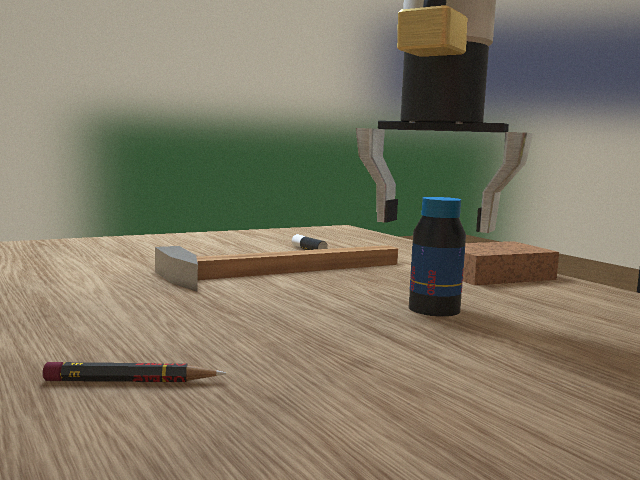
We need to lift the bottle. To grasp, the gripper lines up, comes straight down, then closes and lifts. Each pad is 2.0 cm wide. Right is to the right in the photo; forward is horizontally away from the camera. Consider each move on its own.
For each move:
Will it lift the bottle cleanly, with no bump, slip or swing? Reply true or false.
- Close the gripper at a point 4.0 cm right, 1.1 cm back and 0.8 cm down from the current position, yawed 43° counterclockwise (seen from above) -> false
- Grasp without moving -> true
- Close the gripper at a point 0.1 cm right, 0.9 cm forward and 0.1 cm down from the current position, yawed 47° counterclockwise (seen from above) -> true
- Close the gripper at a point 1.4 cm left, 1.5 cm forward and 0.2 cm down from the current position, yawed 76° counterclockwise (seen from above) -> false
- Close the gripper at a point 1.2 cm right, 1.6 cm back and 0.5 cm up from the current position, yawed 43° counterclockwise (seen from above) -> false
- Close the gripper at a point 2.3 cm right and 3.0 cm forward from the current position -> false
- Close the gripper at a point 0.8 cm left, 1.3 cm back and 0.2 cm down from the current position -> false
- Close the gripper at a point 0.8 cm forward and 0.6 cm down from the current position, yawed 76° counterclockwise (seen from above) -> true
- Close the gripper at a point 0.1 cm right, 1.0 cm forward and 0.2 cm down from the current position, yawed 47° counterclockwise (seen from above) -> true
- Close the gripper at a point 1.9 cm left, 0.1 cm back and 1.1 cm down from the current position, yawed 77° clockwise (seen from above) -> false
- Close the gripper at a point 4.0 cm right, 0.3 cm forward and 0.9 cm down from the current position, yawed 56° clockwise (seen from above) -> false
